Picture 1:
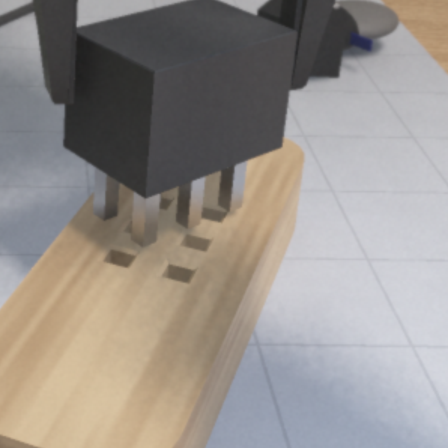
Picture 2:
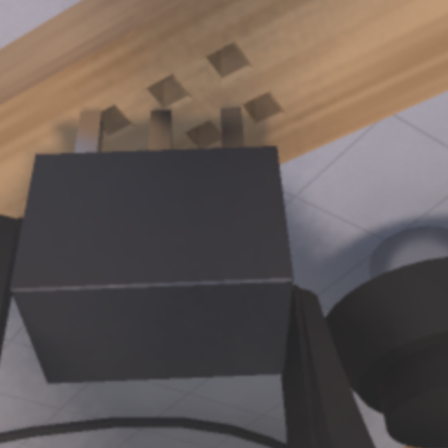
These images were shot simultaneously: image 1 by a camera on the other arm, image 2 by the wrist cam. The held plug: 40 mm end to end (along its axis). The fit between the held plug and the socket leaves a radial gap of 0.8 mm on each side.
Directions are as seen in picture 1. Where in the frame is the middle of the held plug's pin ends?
(168, 210)
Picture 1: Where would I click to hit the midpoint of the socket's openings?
(166, 233)
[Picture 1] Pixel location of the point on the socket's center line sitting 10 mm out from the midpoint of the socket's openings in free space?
(170, 190)
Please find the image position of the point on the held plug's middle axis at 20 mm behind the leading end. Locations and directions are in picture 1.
(175, 123)
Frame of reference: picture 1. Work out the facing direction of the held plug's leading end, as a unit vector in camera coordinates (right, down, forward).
[-0.03, 0.91, 0.41]
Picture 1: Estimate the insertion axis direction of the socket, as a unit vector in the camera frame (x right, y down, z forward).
[-0.02, 0.91, 0.41]
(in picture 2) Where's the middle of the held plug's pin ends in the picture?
(164, 143)
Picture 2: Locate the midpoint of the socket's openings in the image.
(186, 117)
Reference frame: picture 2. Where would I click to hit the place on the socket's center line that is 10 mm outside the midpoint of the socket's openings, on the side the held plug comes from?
(186, 157)
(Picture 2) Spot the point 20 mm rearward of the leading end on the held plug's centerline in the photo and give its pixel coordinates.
(162, 228)
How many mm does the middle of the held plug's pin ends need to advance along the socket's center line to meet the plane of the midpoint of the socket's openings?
1.8 mm
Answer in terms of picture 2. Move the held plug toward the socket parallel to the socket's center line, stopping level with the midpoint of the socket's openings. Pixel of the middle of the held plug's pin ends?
(164, 136)
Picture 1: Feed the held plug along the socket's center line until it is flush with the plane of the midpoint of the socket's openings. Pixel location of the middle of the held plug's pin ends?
(167, 217)
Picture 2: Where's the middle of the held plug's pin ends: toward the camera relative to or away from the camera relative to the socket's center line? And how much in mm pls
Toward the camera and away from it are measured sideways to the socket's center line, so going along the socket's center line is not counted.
4.6 mm away
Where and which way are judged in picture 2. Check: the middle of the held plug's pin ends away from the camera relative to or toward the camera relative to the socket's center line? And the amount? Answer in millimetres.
4.6 mm away
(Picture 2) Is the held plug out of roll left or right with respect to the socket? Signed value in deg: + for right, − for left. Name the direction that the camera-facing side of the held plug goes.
30
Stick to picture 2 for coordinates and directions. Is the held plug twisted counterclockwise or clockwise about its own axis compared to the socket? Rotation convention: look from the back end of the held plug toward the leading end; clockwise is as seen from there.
clockwise
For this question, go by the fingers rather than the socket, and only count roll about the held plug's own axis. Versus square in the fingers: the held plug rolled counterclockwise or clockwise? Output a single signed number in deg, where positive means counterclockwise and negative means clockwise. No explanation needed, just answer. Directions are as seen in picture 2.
25
